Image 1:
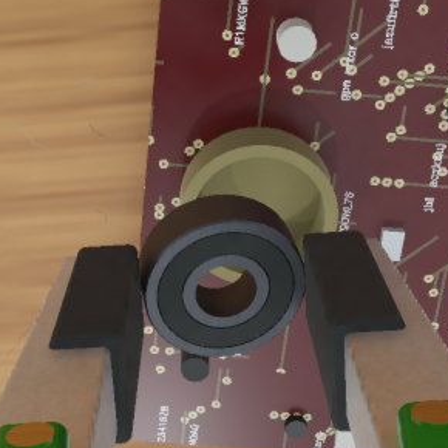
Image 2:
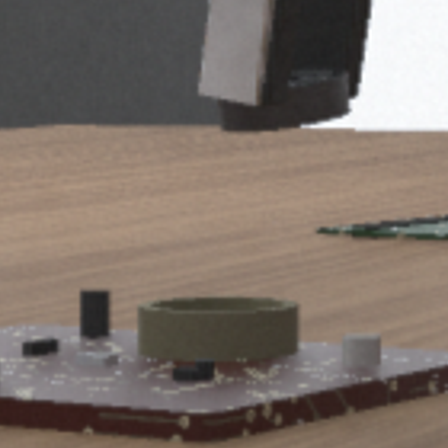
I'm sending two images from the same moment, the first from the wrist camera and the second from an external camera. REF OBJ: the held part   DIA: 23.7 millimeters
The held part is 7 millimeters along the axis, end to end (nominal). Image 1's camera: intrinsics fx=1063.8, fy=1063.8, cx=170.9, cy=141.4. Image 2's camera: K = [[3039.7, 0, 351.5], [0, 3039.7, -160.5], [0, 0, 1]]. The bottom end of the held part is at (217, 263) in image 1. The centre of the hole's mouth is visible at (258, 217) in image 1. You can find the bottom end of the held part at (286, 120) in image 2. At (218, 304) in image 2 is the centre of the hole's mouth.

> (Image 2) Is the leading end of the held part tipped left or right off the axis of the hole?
Right
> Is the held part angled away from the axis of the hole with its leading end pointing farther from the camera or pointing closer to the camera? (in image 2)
Farther
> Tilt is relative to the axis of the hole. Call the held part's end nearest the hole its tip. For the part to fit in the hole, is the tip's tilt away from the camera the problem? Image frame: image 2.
Yes
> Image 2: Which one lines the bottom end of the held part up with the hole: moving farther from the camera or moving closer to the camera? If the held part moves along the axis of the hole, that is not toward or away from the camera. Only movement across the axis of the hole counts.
Closer
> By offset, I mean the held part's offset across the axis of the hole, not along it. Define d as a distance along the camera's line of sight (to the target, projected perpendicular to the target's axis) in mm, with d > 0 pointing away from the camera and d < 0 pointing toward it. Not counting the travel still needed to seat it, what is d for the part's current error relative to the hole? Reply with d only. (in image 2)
3.1
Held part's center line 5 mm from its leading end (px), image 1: (223, 282)
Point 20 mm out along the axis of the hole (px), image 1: (266, 274)
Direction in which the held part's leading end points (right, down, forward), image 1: [-0.14, -0.45, 0.88]
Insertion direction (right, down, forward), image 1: [0.01, -0.40, 0.92]
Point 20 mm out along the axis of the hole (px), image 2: (218, 191)
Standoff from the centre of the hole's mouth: 32.6 mm
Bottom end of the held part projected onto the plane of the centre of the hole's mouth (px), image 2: (287, 302)
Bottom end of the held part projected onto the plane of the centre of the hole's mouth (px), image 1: (211, 171)
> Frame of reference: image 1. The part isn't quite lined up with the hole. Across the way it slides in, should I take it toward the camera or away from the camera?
away
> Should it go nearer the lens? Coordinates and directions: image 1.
No
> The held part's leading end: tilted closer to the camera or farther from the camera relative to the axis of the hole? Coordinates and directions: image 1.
Closer
